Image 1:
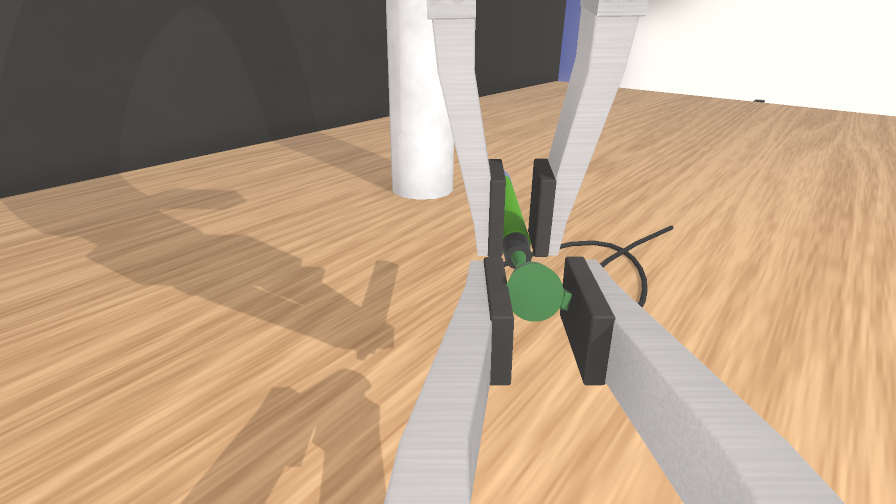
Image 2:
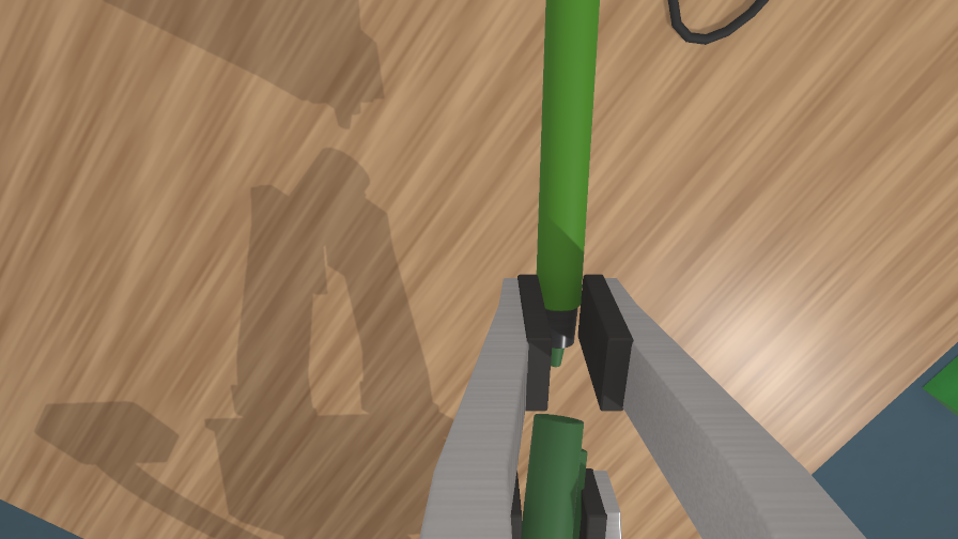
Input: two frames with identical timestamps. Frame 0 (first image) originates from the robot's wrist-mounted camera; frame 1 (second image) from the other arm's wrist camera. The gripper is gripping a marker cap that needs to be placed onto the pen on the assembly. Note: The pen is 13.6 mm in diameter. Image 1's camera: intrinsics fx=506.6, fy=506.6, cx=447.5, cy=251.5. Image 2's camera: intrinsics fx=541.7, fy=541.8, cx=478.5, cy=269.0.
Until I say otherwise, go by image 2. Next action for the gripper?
Tilt the marker cap's tail end 3 degrees right and 26 degrees away from the camera, pivoting on its leading end. Shift the marker cap 2.3 mm left and 2.2 mm away from the camera. Then push it straight on.
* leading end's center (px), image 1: x=531, y=283
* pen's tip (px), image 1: x=520, y=266
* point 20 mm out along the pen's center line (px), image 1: x=526, y=288
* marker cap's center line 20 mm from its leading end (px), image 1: x=532, y=286
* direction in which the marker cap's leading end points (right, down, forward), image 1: [0.15, 0.00, 0.99]
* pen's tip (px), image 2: x=555, y=364
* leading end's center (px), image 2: x=558, y=418
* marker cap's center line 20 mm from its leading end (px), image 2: x=552, y=476
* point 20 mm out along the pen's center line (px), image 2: x=552, y=414
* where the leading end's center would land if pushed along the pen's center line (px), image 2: x=561, y=367
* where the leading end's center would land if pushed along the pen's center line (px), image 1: x=525, y=261
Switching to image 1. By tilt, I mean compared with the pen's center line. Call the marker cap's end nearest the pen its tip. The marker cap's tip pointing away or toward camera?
away
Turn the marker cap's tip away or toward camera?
toward
